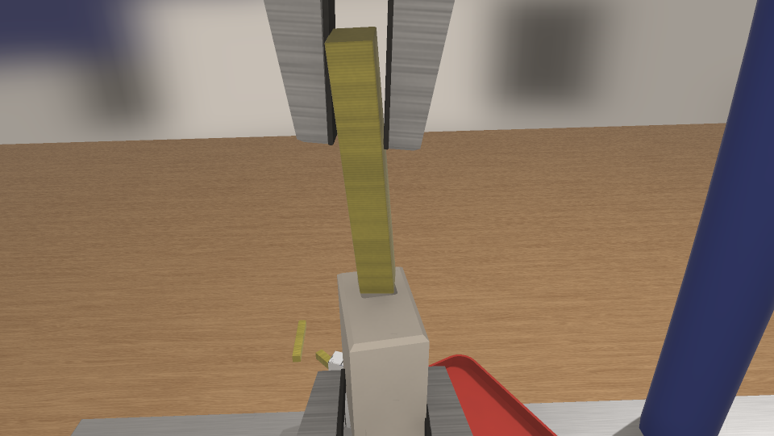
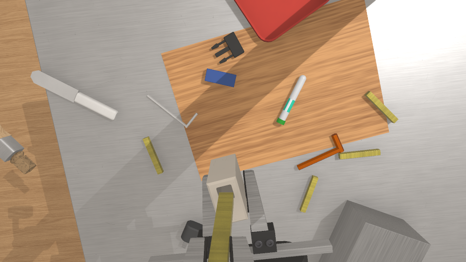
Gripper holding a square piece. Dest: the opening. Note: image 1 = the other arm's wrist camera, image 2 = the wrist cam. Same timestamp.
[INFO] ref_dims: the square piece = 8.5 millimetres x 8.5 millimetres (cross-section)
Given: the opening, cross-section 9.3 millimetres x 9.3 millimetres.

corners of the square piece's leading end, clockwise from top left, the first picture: [363, 270], [395, 270], [393, 294], [359, 294]
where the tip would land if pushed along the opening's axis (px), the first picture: [378, 290]
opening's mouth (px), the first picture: [376, 285]
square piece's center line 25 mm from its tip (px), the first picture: [369, 200]
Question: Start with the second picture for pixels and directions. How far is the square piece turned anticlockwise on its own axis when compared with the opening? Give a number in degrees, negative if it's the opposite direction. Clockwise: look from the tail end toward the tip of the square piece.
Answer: -14
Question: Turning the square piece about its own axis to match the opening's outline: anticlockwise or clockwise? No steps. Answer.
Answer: anticlockwise
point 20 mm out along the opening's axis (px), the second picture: [224, 210]
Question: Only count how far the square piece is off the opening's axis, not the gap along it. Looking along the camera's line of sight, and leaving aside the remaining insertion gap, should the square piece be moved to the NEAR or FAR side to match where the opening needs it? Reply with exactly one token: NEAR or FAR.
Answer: NEAR
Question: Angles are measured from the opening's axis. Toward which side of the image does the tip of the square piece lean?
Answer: Right
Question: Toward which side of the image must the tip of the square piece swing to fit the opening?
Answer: Left
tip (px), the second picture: [226, 198]
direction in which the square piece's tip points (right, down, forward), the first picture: [0.07, 0.80, 0.60]
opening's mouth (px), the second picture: [225, 192]
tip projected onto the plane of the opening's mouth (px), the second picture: [226, 196]
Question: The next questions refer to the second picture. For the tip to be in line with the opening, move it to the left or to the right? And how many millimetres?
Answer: left, 0.7 mm
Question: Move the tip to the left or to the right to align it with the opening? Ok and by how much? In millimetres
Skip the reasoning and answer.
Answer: left, 0.7 mm
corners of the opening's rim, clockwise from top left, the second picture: [215, 187], [230, 184], [235, 197], [220, 201]
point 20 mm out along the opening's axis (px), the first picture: [375, 217]
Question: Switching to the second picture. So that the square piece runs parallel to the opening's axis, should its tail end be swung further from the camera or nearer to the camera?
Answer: nearer
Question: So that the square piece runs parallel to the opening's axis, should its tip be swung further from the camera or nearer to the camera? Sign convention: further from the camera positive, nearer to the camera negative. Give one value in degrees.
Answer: 8
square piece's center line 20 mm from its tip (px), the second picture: [223, 220]
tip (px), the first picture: [378, 281]
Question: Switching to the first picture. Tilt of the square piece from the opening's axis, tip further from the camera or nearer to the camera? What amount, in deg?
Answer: further, 7 deg
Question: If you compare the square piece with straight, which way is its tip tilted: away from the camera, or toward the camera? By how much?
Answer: Away from the camera, 7 degrees
